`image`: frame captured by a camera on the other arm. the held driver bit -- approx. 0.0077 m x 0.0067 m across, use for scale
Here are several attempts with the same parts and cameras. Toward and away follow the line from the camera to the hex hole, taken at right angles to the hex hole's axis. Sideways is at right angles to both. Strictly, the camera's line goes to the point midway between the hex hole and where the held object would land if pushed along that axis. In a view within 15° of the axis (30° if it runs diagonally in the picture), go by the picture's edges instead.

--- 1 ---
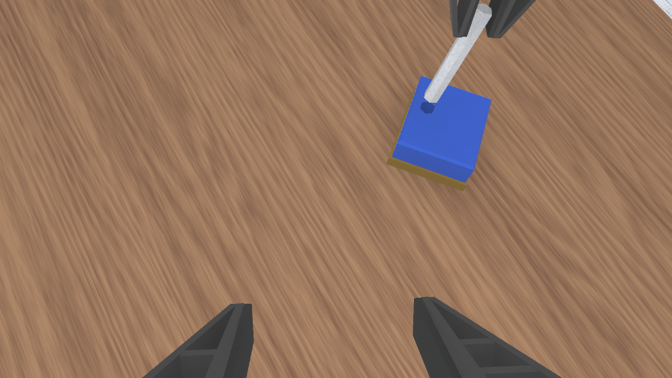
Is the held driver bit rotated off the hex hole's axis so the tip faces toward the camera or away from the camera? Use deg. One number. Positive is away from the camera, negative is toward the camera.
-7
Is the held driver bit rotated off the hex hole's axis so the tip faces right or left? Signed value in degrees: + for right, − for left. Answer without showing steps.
-6
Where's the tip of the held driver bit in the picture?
(430, 97)
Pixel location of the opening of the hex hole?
(427, 107)
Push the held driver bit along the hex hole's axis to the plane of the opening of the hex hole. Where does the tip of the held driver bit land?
(424, 111)

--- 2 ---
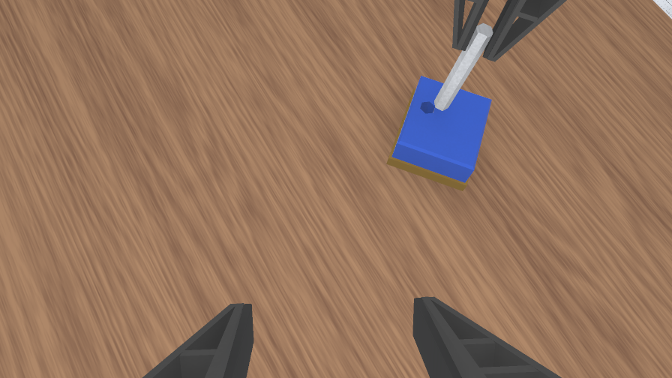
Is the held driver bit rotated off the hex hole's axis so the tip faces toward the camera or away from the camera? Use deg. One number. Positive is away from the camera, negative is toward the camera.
1
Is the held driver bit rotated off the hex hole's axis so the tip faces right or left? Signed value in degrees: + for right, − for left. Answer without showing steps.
-3
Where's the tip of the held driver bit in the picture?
(440, 105)
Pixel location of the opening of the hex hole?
(427, 107)
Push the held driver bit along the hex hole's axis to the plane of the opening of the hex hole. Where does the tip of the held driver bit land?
(438, 109)
